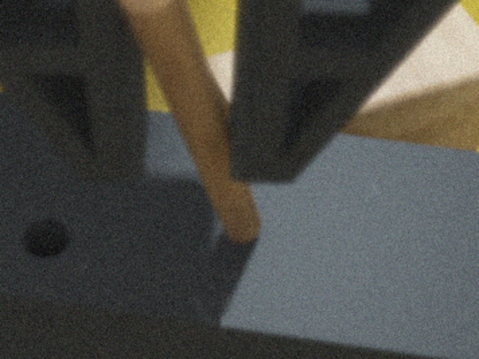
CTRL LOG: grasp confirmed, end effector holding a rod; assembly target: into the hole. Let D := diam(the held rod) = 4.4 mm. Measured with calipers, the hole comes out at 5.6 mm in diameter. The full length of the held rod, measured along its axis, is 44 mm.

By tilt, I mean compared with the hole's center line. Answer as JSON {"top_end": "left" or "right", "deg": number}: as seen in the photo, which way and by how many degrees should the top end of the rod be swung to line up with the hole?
{"top_end": "right", "deg": 13}
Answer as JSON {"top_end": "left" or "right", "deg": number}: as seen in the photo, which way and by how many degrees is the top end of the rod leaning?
{"top_end": "left", "deg": 13}
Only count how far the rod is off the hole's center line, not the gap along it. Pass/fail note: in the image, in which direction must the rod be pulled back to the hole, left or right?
Left
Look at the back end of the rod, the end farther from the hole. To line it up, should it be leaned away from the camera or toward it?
Away
